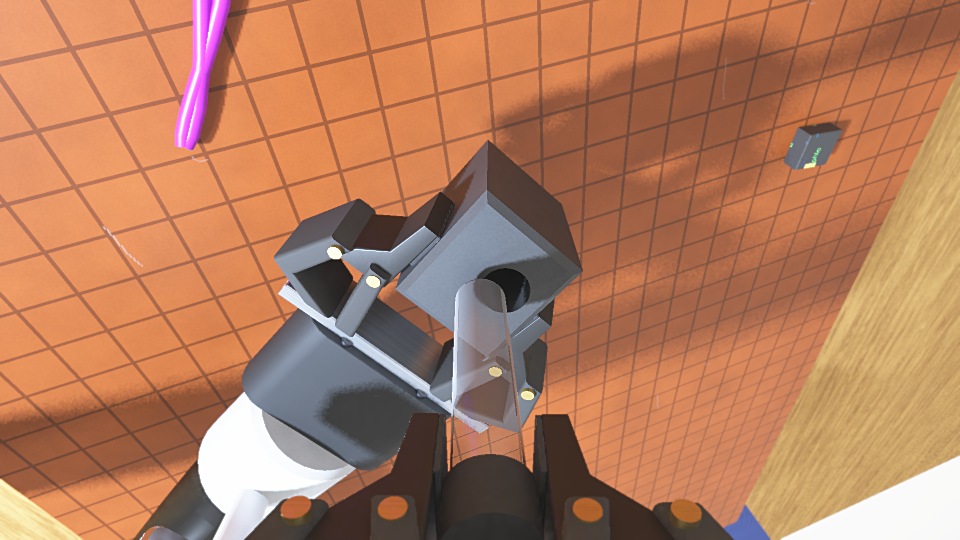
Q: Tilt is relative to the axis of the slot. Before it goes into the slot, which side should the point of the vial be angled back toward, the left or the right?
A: It should be angled back toward the right.
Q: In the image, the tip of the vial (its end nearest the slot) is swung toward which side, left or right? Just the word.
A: left
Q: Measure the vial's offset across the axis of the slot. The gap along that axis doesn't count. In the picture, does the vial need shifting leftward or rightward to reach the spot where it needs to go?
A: It needs shifting rightward.
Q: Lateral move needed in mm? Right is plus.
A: 8 mm
